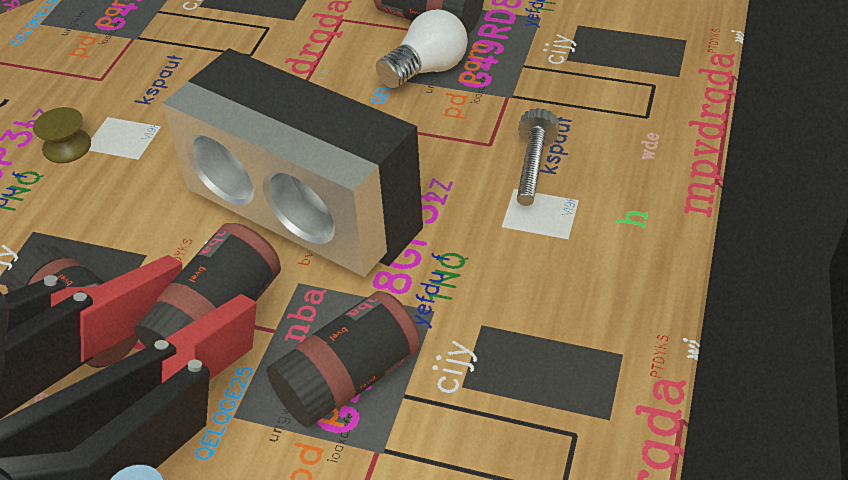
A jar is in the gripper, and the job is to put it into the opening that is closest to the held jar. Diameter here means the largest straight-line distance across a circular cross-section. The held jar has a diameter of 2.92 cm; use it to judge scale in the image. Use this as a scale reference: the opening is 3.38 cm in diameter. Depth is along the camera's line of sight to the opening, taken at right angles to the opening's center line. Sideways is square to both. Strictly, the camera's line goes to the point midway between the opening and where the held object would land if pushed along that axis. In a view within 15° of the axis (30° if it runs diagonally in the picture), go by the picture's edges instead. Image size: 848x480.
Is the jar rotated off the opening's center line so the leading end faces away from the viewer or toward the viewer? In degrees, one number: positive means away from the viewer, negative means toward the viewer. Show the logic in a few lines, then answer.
Leading end at [253, 246]
30 mm back along its center line: [206, 301]
If it were straight, that would be at [202, 296]
The difference has a component of 1.5 px away from the viewer
At about 1.02 px/mm, that's 1.5 / 1.02 = 1.5 mm
Its rear end leans asin(1.5 / 30) = 3° that way, so its leading end points toward the viewer
Final answer: -3
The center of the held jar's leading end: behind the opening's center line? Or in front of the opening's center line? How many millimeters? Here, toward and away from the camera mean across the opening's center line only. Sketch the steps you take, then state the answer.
Leading end at [253, 246], opening at [298, 208]
Gap along the axis ≈ 29.8 mm
Pushed straight in, it lands at [300, 200]
Its miss has a component of 7.6 px toward the viewer
Scale that way ≈ 1.2 px/mm
Offset = 7.6 / 1.2 = 6.3 mm
Final answer: 6.3 mm in front
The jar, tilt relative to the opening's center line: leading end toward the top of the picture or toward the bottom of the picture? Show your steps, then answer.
Leading end at [253, 246]
30 mm back along its center line: [206, 301]
If it were straight, that would be at [202, 296]
The difference has a component of 6.2 px toward the bottom of the picture
At about 2.65 px/mm, that's 6.2 / 2.65 = 2.3 mm
Its rear end leans asin(2.3 / 30) = 4° that way, so its leading end points toward the top of the picture
Final answer: Up
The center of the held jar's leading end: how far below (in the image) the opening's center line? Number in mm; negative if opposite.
-1.9
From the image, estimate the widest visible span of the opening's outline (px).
81
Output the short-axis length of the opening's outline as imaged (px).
40
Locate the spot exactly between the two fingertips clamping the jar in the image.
[209, 301]
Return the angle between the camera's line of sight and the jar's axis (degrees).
67
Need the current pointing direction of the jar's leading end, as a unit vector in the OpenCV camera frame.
[0.52, -0.70, 0.49]
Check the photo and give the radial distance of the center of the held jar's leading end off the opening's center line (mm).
6.6
